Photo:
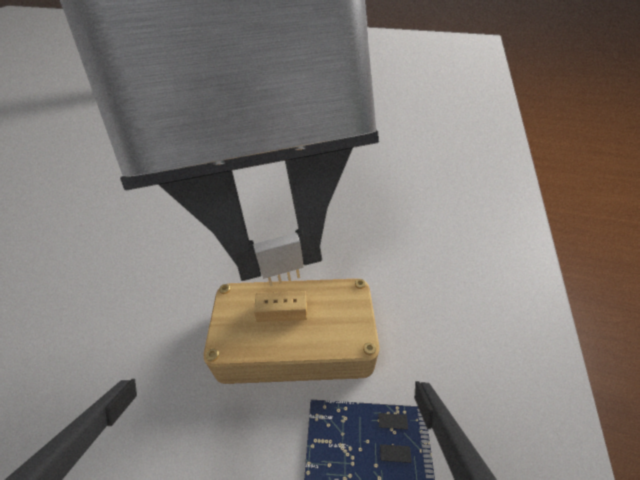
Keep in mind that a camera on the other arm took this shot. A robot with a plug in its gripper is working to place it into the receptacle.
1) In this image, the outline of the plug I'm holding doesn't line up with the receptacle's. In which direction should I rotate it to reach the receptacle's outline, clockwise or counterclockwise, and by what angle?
Clockwise, 15°.

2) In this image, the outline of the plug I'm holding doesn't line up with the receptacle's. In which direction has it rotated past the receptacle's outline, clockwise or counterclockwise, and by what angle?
Counterclockwise, 15°.

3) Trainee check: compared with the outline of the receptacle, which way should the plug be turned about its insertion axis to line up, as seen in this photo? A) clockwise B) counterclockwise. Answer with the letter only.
A

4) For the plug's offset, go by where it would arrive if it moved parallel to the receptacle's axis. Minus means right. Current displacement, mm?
-4.2 mm

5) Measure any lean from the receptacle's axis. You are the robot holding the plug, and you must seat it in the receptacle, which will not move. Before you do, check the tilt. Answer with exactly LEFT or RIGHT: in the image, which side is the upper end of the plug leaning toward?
LEFT

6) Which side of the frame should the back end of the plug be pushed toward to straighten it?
Right

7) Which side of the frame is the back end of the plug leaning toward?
Left

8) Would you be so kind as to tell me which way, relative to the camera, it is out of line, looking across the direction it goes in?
Away from the camera

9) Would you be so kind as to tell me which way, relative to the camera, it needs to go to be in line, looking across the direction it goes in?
Toward the camera
